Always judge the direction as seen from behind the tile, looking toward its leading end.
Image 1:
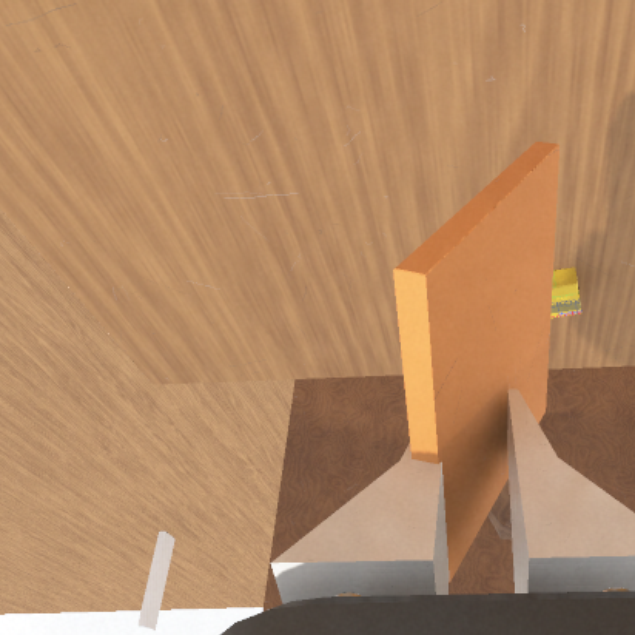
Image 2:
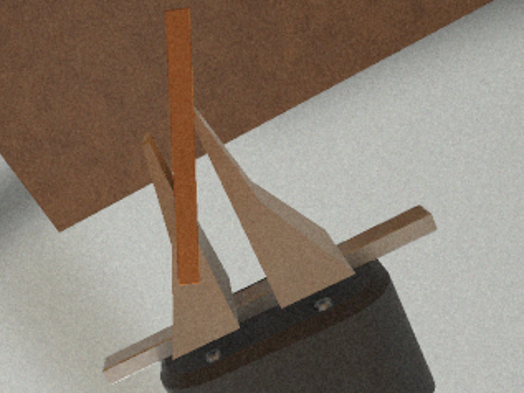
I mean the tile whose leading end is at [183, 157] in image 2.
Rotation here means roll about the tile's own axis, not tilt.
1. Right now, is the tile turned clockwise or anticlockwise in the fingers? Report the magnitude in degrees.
Anticlockwise, 24.4°
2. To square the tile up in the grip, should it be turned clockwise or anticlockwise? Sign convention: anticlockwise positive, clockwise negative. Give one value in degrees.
-24.4
